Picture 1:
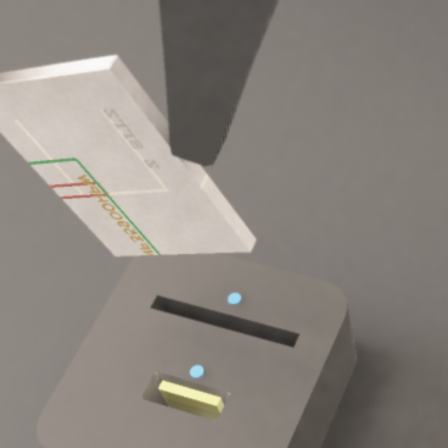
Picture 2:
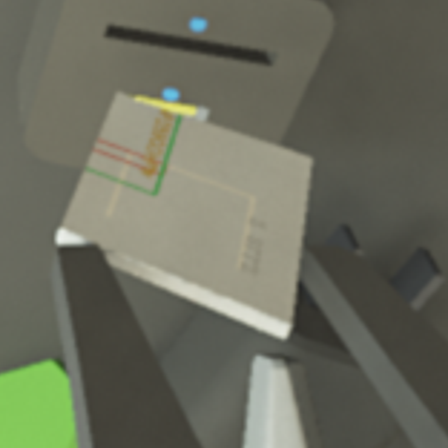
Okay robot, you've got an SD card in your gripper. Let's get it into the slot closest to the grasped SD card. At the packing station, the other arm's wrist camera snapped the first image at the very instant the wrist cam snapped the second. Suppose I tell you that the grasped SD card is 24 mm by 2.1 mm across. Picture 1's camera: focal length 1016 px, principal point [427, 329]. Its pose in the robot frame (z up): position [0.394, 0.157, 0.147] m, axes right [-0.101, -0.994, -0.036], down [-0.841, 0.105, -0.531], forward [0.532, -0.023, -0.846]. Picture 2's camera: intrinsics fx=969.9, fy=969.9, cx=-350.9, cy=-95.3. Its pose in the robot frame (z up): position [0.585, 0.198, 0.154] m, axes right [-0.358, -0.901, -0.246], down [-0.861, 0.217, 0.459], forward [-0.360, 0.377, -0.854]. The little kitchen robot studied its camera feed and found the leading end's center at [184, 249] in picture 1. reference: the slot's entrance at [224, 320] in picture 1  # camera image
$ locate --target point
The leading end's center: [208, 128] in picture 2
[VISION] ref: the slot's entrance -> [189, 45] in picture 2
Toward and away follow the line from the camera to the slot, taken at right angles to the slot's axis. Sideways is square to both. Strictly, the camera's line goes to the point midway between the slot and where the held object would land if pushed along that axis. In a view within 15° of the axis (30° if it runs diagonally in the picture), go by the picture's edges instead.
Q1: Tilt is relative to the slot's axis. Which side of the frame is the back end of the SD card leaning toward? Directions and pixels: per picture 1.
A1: Left
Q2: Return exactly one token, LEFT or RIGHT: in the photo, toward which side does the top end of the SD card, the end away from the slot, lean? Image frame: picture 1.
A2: LEFT
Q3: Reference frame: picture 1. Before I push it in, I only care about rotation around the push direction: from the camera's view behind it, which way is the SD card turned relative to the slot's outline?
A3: Counterclockwise
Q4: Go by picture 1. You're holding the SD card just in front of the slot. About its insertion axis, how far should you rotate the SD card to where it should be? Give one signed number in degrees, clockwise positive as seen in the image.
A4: +3°
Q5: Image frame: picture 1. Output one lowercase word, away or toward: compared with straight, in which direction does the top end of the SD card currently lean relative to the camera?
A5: away
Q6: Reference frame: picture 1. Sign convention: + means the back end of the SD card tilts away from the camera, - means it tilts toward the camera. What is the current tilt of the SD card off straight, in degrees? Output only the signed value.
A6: +14
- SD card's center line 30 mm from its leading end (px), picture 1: [46, 85]
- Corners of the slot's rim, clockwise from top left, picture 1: [157, 294], [300, 333], [293, 347], [149, 308]
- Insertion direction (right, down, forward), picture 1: [0.04, 0.53, 0.85]
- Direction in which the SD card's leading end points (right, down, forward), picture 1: [0.37, 0.58, 0.73]
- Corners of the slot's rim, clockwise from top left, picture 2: [107, 23], [279, 53], [273, 66], [103, 37]
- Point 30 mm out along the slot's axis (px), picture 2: [243, 181]
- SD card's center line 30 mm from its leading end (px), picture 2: [169, 270]
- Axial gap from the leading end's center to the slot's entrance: 1.9 cm
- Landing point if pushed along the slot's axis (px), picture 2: [178, 48]
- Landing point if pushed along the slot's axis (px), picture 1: [213, 323]
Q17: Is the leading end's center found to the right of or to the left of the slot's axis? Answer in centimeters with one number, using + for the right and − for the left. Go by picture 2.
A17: -0.2
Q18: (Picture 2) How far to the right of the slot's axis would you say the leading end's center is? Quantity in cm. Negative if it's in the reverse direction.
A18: -0.2
